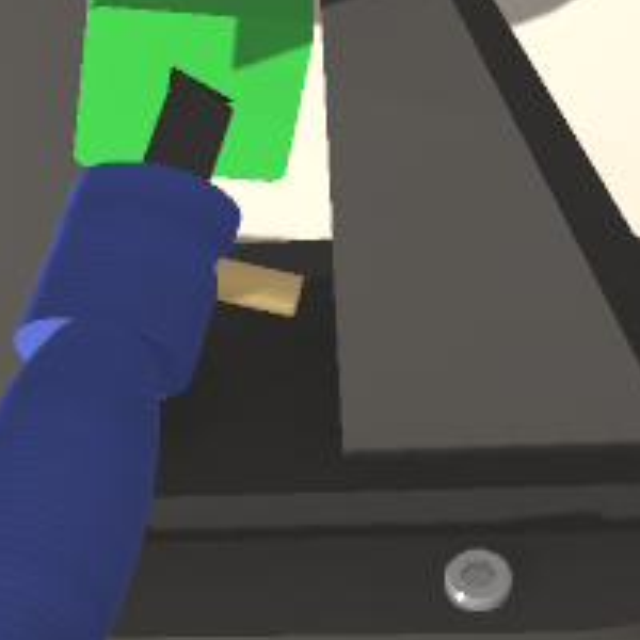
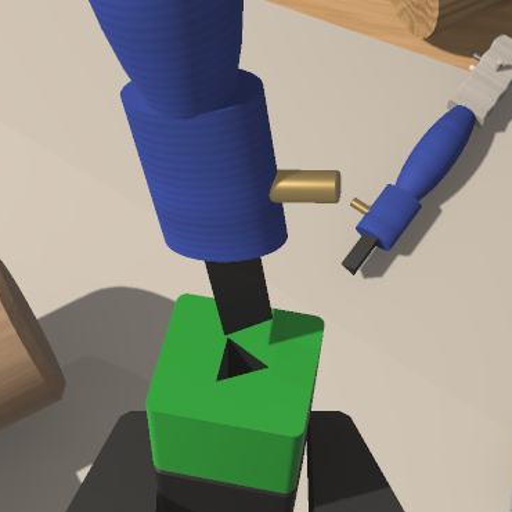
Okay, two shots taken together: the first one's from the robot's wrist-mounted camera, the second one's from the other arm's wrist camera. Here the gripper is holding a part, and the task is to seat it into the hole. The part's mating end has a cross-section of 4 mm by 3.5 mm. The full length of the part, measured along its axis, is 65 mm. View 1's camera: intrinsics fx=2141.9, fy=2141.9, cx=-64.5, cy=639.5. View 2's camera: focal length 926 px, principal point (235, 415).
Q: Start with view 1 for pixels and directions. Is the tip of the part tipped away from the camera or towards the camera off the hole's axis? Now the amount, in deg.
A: Away, 4 deg

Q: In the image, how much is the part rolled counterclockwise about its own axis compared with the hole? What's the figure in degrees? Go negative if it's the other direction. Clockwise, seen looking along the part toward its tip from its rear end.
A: 0

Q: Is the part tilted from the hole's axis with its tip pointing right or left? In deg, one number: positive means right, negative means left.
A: 11

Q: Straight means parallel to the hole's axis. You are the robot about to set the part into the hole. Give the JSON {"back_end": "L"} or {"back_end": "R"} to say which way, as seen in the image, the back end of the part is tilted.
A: {"back_end": "L"}

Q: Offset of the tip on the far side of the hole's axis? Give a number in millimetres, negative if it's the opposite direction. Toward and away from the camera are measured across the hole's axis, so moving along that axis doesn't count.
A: -2.3

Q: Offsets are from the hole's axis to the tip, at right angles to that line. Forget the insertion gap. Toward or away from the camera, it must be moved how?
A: Away from the camera
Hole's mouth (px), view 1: (189, 97)
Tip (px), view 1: (193, 100)
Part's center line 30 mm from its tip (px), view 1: (53, 496)
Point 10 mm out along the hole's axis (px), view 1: (183, 224)
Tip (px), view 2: (244, 317)
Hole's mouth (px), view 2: (237, 361)
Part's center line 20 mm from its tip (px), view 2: (192, 99)
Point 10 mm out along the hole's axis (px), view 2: (239, 280)
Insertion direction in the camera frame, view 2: [-0.01, 0.52, 0.85]
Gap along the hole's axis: 2.8 mm
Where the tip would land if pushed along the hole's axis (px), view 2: (243, 338)
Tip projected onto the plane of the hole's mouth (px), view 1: (194, 65)

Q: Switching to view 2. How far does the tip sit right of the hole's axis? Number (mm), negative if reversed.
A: 0.4

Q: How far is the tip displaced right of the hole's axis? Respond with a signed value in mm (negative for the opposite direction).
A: 0.4
